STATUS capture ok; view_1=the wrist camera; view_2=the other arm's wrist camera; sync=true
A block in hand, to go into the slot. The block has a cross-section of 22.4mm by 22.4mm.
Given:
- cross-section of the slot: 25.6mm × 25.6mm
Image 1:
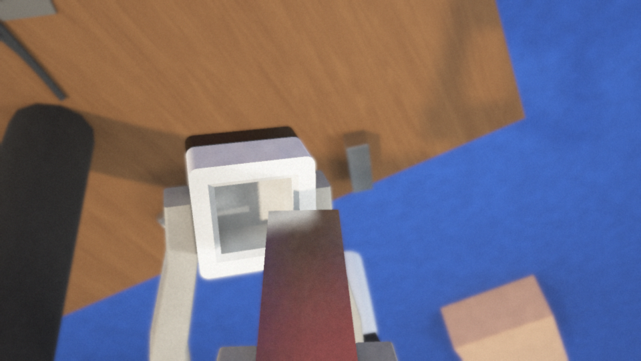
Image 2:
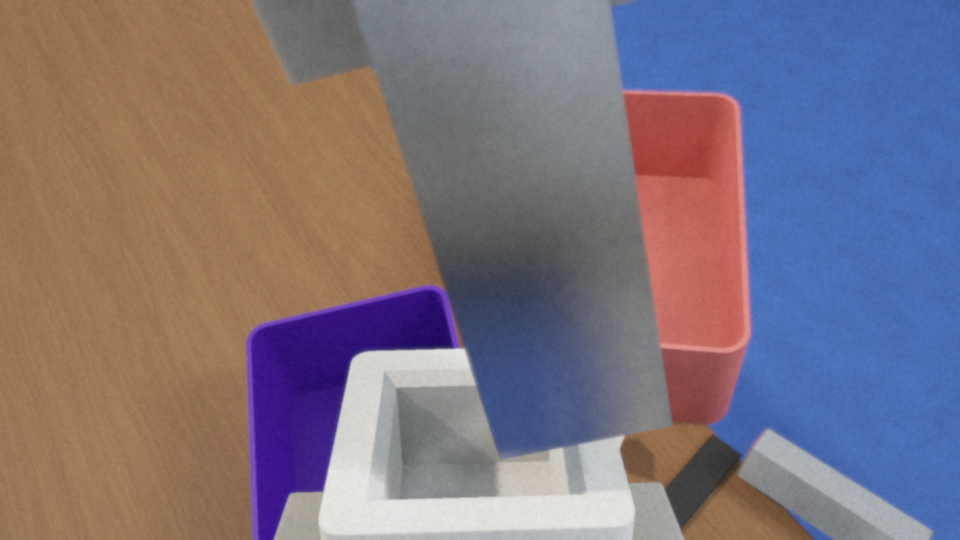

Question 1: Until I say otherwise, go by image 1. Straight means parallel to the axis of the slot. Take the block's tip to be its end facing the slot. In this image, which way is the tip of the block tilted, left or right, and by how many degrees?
Right, 14 degrees
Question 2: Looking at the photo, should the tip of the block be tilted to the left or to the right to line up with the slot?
To the left.
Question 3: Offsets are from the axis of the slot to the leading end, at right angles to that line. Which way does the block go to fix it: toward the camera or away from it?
Toward the camera, 7.9 mm.
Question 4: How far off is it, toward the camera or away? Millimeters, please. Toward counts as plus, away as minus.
-7.9 mm
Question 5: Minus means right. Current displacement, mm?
-12.3 mm
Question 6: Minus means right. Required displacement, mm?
12.3 mm
